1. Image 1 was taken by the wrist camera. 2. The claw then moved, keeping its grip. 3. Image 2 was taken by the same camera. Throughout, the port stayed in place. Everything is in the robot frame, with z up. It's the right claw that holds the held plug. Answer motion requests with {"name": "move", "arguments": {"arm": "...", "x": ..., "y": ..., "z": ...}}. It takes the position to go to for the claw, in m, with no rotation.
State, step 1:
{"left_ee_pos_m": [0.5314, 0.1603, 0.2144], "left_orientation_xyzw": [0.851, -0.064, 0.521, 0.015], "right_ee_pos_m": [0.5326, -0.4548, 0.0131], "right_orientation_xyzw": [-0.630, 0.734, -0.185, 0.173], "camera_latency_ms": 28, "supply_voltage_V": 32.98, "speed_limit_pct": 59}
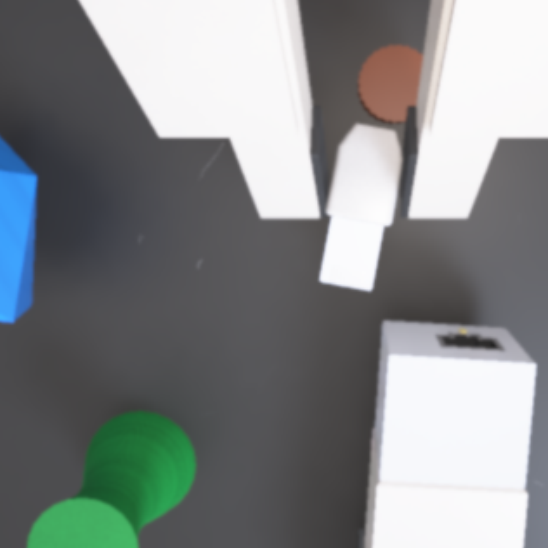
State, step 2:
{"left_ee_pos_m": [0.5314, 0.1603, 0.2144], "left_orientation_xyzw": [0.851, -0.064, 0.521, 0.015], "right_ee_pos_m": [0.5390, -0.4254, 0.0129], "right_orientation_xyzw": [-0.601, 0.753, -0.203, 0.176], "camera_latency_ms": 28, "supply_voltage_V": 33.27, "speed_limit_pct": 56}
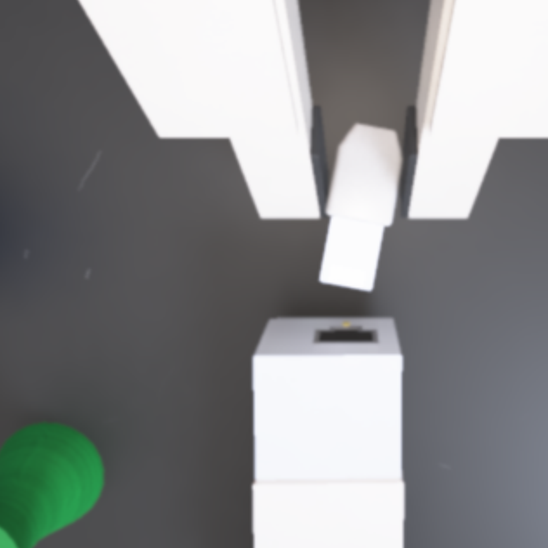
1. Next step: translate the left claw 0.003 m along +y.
{"name": "move", "arguments": {"arm": "left", "x": 0.5314, "y": 0.1633, "z": 0.2144}}
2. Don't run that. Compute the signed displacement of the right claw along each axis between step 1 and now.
[0.0064, 0.0294, -0.0002]
